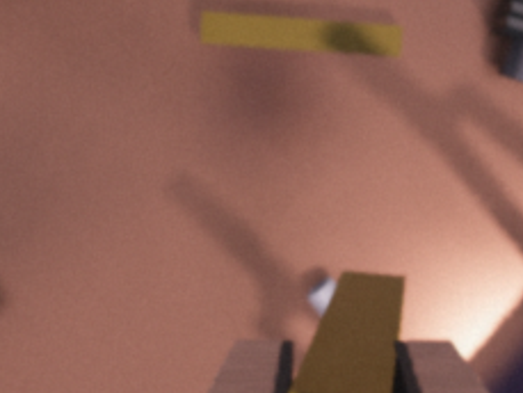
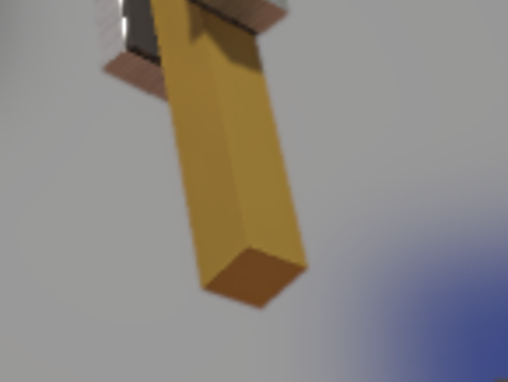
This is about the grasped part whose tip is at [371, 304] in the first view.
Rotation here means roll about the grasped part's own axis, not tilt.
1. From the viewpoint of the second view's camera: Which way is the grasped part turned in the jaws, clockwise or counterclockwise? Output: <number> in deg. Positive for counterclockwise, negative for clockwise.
+4

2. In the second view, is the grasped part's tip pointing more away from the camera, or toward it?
Toward

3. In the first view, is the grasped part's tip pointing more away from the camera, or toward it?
Away
